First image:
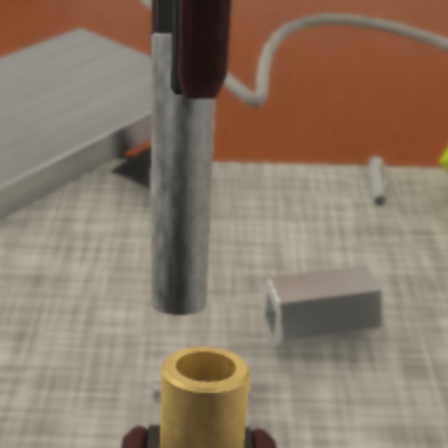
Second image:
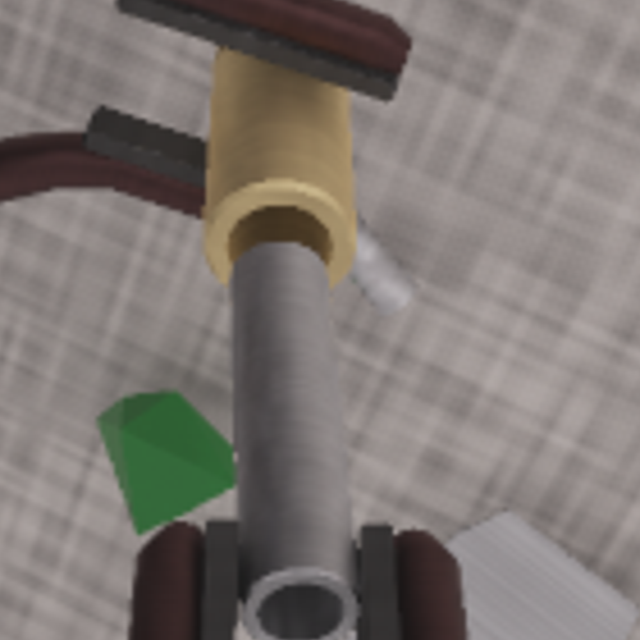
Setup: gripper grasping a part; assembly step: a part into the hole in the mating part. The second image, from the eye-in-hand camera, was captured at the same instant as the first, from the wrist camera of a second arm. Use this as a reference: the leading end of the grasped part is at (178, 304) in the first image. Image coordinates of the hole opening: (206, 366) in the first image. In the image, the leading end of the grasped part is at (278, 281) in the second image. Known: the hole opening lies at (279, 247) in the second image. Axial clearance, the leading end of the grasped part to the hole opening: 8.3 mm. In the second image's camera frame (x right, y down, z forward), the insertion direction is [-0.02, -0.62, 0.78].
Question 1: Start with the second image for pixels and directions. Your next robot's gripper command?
Swing the part's rear end 2° left, pivoting on its tip. Move the part 3.6 mm farther from the camera. Then push it straight in.
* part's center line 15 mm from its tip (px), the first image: (182, 164)
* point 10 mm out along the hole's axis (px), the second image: (279, 343)
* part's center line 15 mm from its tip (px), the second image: (289, 448)
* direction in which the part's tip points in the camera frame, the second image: [-0.06, -0.62, 0.78]
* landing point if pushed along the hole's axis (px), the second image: (278, 204)
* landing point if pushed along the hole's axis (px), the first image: (176, 369)
